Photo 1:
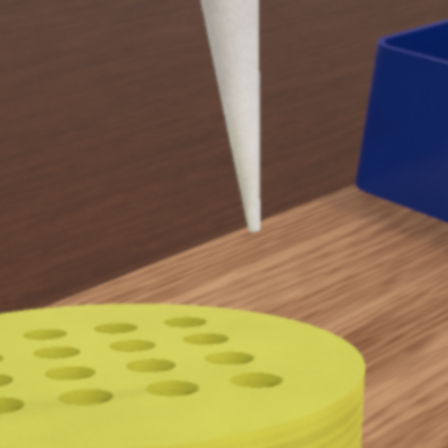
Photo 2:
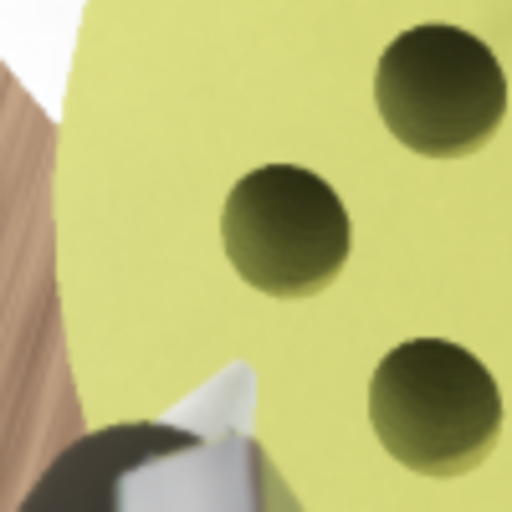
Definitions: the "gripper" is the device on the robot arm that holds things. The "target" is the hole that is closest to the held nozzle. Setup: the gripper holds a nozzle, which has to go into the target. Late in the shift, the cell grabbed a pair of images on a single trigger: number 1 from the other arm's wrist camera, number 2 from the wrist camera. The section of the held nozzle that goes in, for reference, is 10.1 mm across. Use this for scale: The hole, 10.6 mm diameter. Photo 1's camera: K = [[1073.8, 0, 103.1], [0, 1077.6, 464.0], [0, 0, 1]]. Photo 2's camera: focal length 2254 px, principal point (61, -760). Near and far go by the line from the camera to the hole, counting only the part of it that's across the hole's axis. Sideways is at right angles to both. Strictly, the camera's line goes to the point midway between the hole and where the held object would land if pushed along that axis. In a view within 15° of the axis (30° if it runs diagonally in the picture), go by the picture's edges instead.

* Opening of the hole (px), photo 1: (256, 380)
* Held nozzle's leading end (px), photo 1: (254, 230)
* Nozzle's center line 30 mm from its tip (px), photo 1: (236, 62)
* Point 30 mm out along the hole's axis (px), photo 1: (258, 225)
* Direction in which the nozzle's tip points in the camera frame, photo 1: [0.17, 0.87, 0.46]
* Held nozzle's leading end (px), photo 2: (240, 377)
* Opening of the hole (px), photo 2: (285, 231)
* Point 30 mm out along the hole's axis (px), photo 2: (225, 379)
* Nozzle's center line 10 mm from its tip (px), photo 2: (223, 411)
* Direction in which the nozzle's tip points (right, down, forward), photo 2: [0.18, 0.26, 0.95]
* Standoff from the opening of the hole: 29 mm
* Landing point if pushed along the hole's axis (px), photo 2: (296, 233)
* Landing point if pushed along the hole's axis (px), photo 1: (252, 379)
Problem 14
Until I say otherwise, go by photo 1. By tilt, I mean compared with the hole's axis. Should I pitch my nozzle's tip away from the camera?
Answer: No.
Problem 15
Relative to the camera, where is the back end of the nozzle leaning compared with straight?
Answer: Toward the camera
